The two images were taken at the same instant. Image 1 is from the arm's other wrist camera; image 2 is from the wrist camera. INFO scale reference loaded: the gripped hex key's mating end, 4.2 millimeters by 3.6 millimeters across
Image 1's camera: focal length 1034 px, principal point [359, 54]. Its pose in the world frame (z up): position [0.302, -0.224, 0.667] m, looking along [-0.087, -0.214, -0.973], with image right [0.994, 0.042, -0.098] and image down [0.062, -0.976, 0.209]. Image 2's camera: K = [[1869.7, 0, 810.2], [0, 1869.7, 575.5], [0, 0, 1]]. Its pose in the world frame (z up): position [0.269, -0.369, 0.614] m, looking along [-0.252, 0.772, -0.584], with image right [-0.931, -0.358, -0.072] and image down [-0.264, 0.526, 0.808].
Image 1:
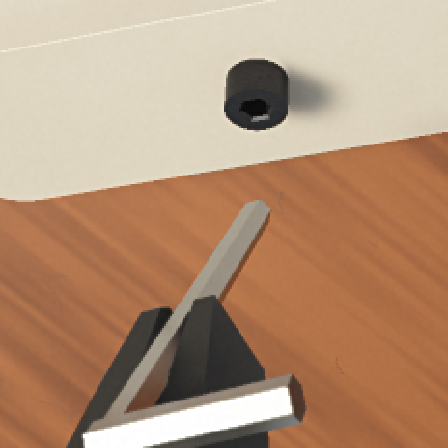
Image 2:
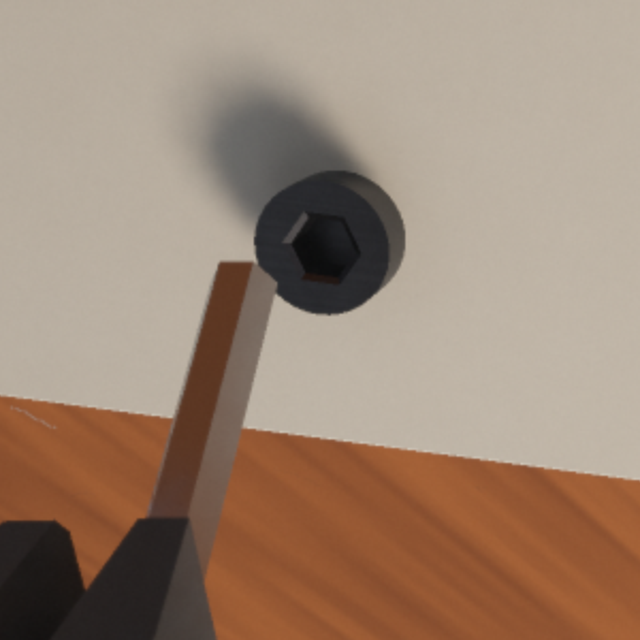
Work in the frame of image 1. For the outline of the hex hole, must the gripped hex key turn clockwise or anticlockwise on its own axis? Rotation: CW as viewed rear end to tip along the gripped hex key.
clockwise
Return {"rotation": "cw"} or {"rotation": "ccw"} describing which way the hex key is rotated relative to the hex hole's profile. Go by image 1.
{"rotation": "ccw"}
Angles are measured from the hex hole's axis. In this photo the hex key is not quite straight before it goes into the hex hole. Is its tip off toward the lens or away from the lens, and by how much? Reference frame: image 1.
Away from the lens, 31.0°
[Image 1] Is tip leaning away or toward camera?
away
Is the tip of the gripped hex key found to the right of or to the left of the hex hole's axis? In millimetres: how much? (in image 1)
right, 0.8 mm
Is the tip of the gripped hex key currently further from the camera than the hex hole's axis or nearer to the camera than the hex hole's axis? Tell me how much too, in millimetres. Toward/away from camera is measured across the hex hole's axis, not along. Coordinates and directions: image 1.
further, 0.5 mm
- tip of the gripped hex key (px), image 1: [258, 212]
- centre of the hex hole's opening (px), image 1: [256, 110]
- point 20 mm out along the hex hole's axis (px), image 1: [251, 223]
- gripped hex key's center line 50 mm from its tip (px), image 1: [121, 431]
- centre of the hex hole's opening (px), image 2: [322, 248]
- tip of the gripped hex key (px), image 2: [244, 280]
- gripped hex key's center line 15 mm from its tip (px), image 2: [196, 463]
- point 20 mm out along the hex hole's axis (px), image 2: [245, 299]
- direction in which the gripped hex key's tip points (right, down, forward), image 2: [0.00, -0.79, 0.61]
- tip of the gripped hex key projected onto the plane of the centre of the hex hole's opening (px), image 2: [313, 237]
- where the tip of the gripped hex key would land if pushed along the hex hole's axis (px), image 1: [261, 112]
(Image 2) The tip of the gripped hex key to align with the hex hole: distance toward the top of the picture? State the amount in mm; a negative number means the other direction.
-0.8
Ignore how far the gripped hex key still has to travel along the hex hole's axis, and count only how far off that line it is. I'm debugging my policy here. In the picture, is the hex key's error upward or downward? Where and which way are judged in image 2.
Upward
